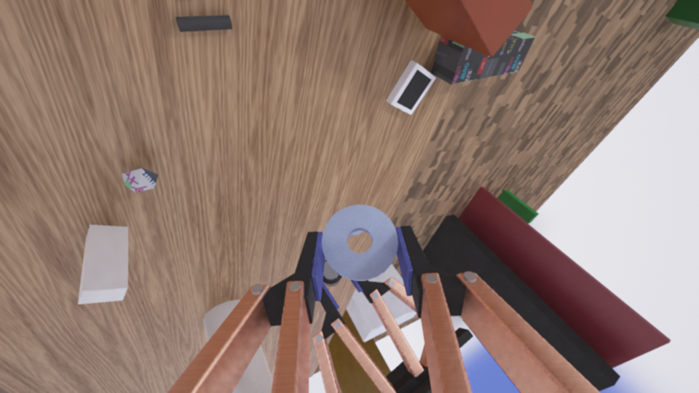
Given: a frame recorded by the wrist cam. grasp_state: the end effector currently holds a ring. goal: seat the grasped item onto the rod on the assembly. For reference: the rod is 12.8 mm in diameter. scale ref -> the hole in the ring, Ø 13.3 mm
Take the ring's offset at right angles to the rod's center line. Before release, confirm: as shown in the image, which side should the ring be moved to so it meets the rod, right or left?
Left
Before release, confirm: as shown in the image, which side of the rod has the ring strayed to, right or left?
Right
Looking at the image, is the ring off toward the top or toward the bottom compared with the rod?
It's off toward the top of the image.
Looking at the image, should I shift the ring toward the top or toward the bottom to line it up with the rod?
Shift it toward the bottom of the image.
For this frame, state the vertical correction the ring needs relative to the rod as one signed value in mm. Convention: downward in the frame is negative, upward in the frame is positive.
-9 mm
